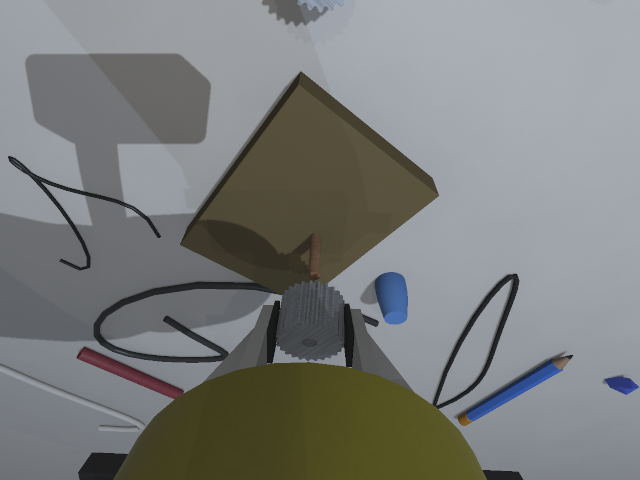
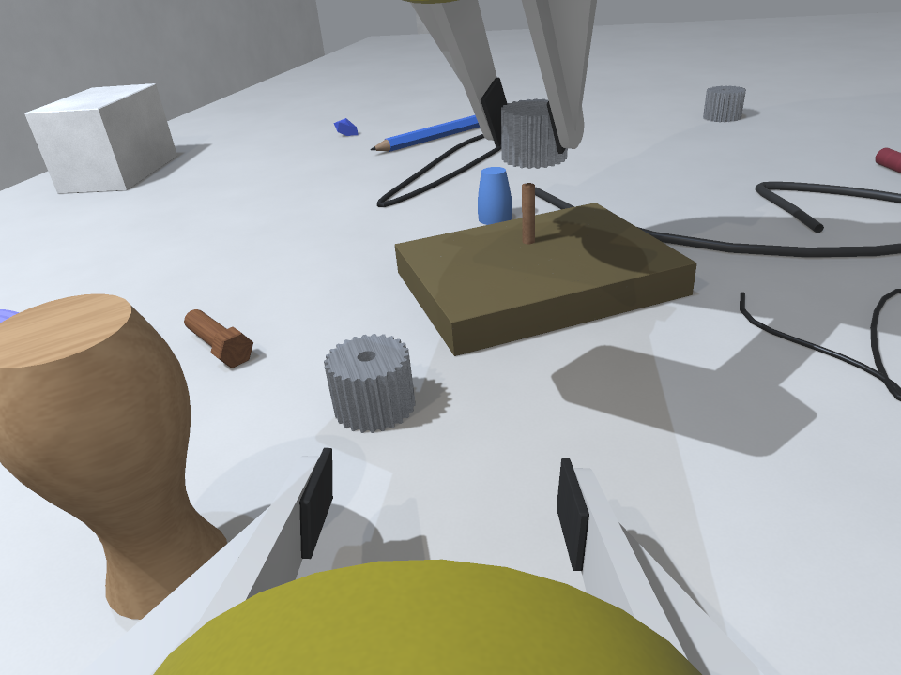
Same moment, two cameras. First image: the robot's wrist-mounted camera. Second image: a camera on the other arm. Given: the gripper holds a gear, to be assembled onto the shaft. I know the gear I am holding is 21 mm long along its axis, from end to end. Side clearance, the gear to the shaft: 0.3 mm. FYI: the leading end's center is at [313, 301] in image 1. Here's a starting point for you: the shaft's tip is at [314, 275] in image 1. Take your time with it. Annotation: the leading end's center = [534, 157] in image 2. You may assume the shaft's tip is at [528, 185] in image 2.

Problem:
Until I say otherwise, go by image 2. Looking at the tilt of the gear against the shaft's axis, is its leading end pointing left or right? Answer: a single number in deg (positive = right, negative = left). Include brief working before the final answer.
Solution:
Leading end at [534, 157]
20 mm back along its center line: [535, 110]
If it were straight, that would be at [534, 109]
The difference has a component of 0.9 px right
At about 2.42 px/mm, that's 0.9 / 2.42 = 0.4 mm
Its rear end leans asin(0.4 / 20) = 1° that way, so its leading end points left
Answer: -1
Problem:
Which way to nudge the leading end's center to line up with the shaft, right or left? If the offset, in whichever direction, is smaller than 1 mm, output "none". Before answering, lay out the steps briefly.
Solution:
Leading end at [534, 157], shaft at [528, 185]
Gap along the axis ≈ 10.6 mm
Pushed straight on, it lands at [534, 181]
Its miss has a component of 6.2 px right
Scale that way ≈ 2.29 px/mm
Offset = 6.2 / 2.29 = 2.7 mm
Answer: Left
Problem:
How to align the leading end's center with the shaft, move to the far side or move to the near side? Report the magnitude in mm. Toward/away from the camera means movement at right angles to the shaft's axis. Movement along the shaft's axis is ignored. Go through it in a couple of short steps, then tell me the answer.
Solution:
Image 2: leading end at [534, 157], shaft at [528, 185]
Image 1: leading end at [313, 301], shaft at [314, 275]
Let g be the gap along the axis, d the offset away from image 2's camera, and s the offset to the right in image 2
s ≈ 2.7 mm
In image 2 it looks 11.5 mm out along the axis: 0.95 g + 0.33 d = 11.5
In image 1 it looks -0.1 mm across the axis (right is positive): 0.47 d - 0.88 s = -0.1
Solving: g = 10.4 mm, d = 4.8 mm
Answer: Near side, 4.8 mm
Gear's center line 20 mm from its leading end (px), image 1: [309, 340]
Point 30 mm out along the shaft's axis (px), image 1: [312, 332]
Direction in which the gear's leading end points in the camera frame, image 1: [0.06, -0.66, 0.75]
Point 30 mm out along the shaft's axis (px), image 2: [527, 114]
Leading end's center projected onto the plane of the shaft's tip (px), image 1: [313, 283]
